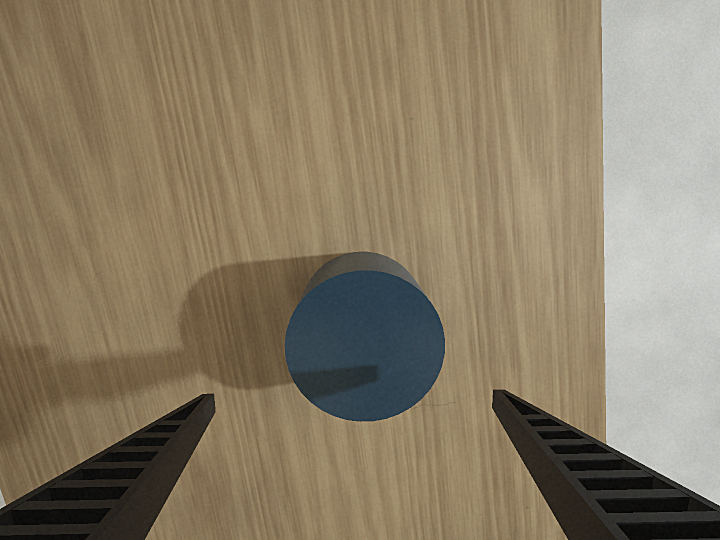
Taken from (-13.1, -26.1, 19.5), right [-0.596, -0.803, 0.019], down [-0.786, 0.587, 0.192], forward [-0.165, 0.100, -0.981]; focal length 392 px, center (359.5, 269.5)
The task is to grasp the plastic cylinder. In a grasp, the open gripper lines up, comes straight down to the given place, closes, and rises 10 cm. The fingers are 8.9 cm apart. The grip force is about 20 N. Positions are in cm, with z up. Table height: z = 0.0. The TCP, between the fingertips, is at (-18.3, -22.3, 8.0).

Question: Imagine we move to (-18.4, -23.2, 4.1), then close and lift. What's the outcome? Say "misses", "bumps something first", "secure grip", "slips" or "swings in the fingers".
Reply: secure grip
